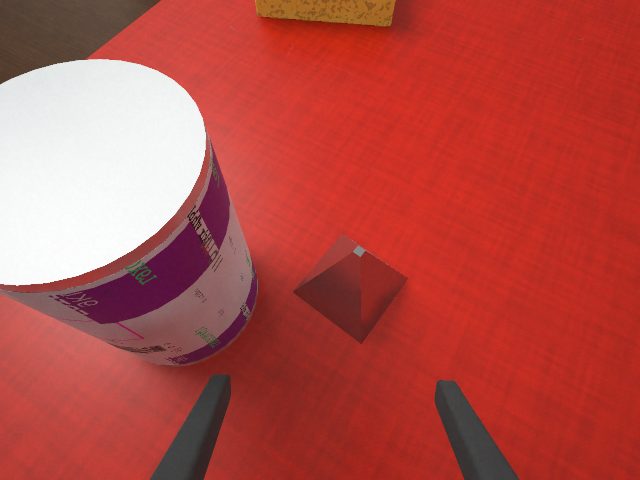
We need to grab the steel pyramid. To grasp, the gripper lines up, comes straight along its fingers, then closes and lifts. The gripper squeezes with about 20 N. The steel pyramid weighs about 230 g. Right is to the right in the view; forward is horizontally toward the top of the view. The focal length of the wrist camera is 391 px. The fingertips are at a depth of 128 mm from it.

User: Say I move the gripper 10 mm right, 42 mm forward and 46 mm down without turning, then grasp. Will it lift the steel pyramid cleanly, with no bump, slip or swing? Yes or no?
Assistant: No

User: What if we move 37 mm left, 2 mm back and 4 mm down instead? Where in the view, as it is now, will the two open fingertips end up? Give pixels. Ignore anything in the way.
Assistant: [121, 392] and [321, 397]

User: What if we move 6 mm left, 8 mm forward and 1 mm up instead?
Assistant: [215, 360] and [415, 366]

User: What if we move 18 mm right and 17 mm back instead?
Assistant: [283, 444] and [501, 449]

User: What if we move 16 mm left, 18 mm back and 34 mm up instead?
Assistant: [123, 450] and [416, 458]

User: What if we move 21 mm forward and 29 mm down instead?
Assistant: [249, 339] and [409, 344]

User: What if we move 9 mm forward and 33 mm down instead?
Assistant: [248, 371] and [410, 375]

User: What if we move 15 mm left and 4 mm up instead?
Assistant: [179, 383] and [390, 389]
